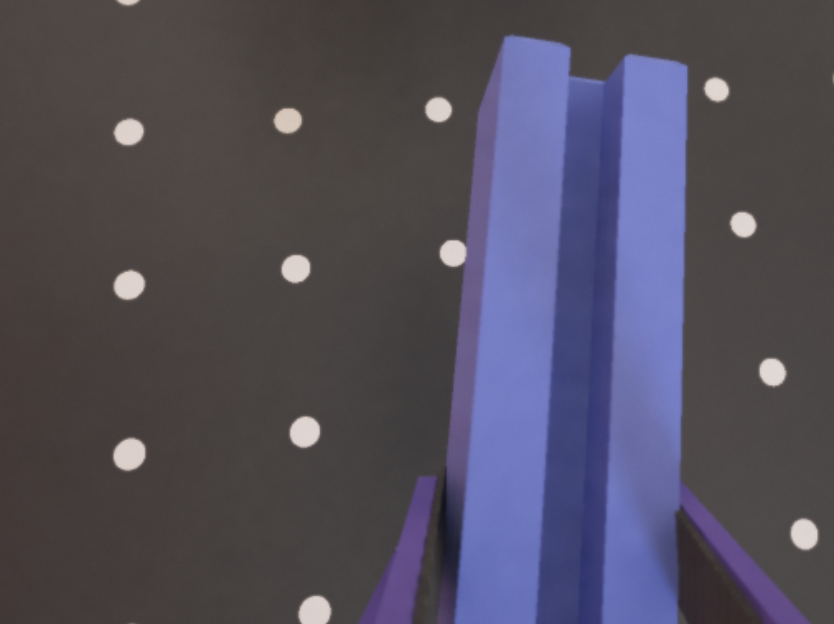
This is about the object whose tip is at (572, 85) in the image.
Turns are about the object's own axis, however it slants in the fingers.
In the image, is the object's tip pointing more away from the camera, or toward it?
away
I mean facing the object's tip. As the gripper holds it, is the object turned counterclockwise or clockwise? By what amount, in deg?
counterclockwise, 8 degrees
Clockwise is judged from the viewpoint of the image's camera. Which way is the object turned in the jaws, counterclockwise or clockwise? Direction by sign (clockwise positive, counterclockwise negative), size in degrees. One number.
8
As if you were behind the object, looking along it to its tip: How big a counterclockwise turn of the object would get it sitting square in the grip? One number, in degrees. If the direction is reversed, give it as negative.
8
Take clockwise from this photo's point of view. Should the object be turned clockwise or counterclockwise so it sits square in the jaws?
counterclockwise
